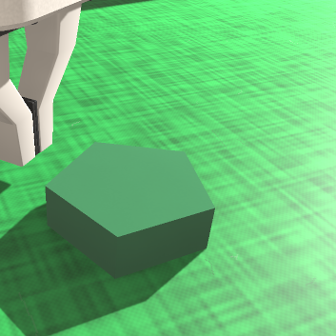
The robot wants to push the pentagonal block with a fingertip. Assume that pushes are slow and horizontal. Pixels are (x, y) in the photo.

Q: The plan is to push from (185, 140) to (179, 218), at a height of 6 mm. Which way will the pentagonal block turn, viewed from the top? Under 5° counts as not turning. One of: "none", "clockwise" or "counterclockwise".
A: clockwise
